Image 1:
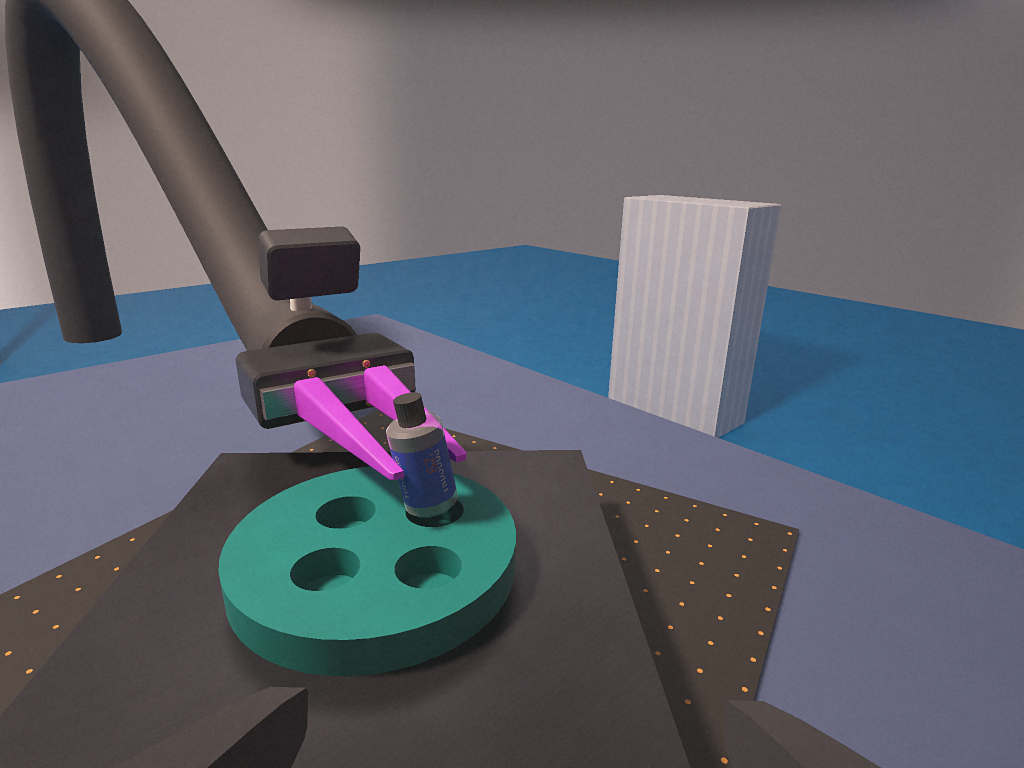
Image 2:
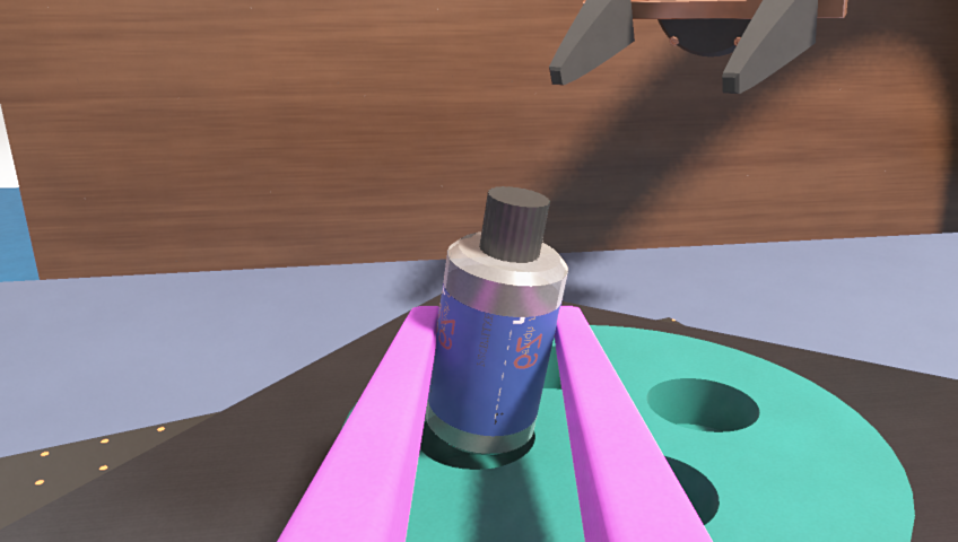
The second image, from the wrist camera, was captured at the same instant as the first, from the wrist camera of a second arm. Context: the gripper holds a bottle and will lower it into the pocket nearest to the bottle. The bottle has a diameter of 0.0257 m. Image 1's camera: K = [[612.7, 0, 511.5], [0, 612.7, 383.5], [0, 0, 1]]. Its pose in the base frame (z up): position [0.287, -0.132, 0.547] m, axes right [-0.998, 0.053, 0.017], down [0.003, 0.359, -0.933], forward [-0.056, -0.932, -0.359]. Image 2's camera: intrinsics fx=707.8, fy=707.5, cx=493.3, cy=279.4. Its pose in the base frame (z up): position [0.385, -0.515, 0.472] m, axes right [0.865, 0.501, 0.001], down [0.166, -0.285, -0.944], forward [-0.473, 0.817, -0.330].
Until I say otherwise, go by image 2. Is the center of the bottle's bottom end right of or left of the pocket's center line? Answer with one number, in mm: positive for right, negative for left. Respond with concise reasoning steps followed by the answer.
Bottom at x=478, y=425, pocket at x=476, y=435
Gap along the axis ≈ 3.1 mm
Pushed straight in, it lands at x=479, y=437
Its miss has a component of 2.8 px right
Scale that way ≈ 4.2 px/mm
Offset = 2.8 / 4.2 = 0.7 mm
Answer: 0.7
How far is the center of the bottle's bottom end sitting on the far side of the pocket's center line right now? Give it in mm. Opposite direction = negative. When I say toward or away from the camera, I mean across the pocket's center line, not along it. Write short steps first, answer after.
Image 2: bottom at x=478, y=425, pocket at x=476, y=435
Image 1: bottom at x=432, y=504, pocket at x=434, y=510
Let g be the gap along the axis, d the offset away from image 2's camera, and s the offset to the right in image 2
s ≈ 0.7 mm
In image 2 it looks 2.2 mm out along the axis: 0.85 g + 0.52 d = 2.2
In image 1 it looks 2.9 mm out along the axis: 0.84 g - 0.48 d - 0.24 s = 2.9
Solving: g = 3.1 mm, d = -0.9 mm
Answer: -0.9
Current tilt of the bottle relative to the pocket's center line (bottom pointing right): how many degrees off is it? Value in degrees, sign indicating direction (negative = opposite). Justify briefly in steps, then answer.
Bottom at x=478, y=425
50 mm back along its center line: x=513, y=227
If it were straight, that would be at x=477, y=219
The difference has a component of 35.3 px right
At about 4.76 px/mm, that's 35.3 / 4.76 = 7.4 mm
Its top leans asin(7.4 / 50) = 9° that way, so its bottom points left
Answer: -9
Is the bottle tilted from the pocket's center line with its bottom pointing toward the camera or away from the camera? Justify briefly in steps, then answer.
If it were straight, the bottle would be seen about 59° from end-on
It's seen about 55° from end-on
Its top leans 59 - 55 = 4° toward the camera, so its bottom points away from the camera
Answer: away
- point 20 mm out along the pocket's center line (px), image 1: x=433, y=474
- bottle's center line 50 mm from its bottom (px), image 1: x=410, y=411
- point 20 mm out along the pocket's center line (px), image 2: x=475, y=359
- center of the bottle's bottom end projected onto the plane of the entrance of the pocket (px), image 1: x=432, y=510
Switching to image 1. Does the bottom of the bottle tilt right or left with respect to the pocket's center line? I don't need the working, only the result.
right
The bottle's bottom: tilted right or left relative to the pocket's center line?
right
